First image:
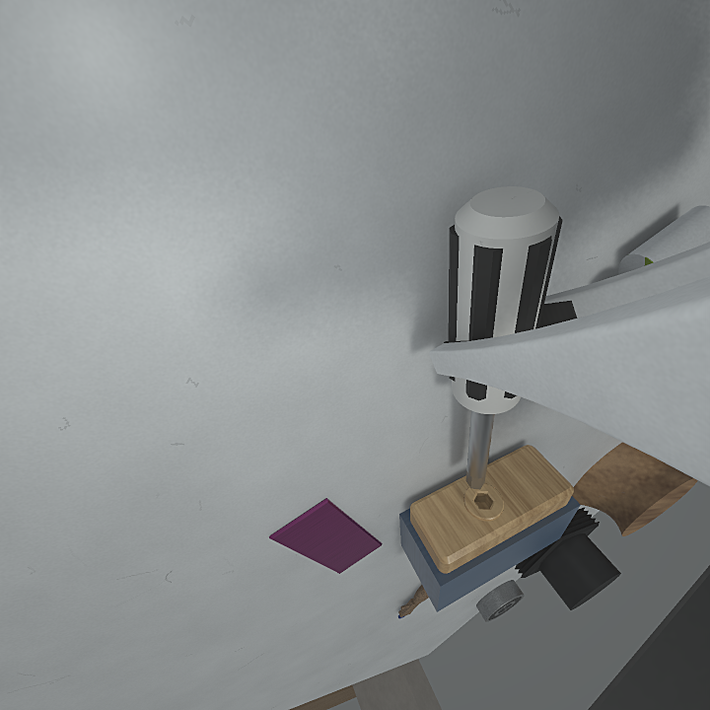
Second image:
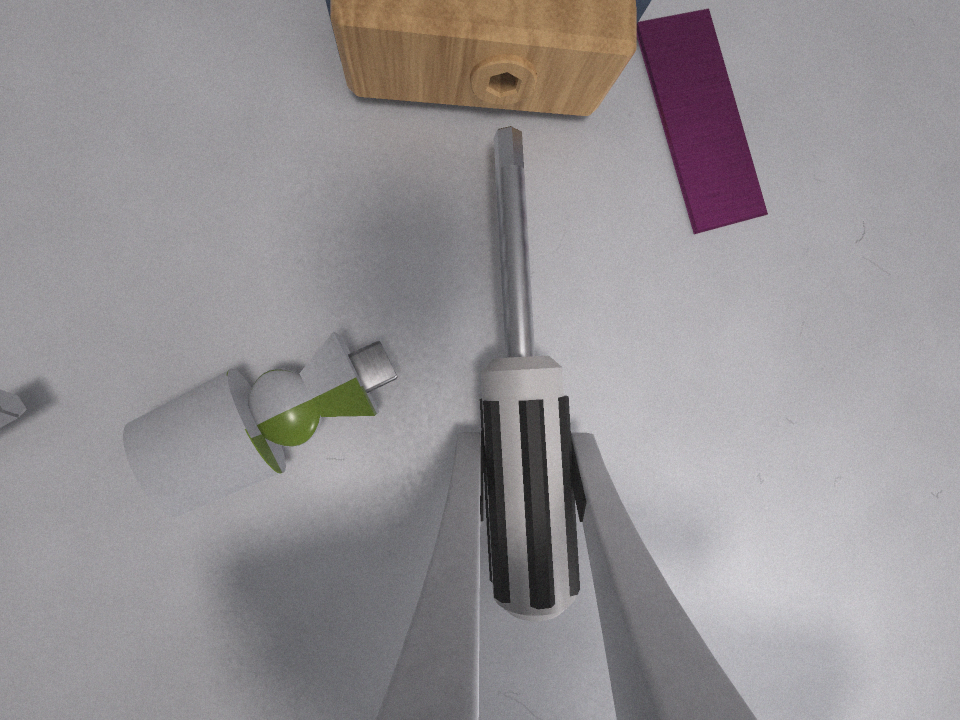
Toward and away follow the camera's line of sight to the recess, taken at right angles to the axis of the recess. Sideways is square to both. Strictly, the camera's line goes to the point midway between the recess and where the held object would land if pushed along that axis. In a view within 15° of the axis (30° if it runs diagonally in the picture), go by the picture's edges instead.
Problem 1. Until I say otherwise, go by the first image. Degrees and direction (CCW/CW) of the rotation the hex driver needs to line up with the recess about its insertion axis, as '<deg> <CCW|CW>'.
5 CCW
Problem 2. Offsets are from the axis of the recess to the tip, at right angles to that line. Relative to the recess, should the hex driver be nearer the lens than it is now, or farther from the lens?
Nearer
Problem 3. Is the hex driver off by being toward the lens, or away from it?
Away from the lens, 1.6 mm.
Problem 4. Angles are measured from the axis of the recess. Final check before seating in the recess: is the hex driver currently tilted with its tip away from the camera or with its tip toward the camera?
It is tilted with its tip 2° away from the camera.
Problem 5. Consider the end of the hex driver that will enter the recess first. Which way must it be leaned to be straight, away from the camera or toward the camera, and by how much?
Toward the camera, 2°
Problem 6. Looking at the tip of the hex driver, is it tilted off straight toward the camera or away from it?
Away
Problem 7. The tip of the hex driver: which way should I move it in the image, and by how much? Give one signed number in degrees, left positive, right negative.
2°
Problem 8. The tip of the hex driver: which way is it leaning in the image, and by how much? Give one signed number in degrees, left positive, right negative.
-2°
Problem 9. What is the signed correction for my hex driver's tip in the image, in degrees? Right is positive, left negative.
-2°
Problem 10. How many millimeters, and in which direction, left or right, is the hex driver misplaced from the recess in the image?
4.8 mm, left
